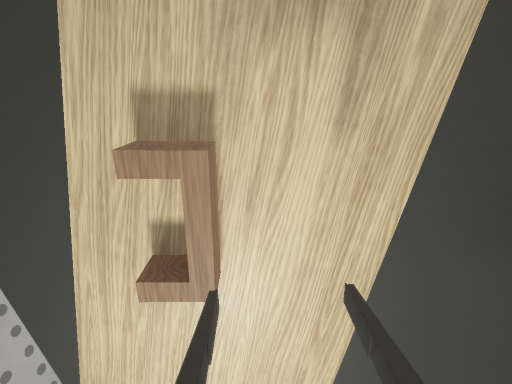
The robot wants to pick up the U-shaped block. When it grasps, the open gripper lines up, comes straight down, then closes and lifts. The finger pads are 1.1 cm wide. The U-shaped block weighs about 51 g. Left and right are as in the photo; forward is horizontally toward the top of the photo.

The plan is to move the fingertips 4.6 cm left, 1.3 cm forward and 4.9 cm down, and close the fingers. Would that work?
Yes
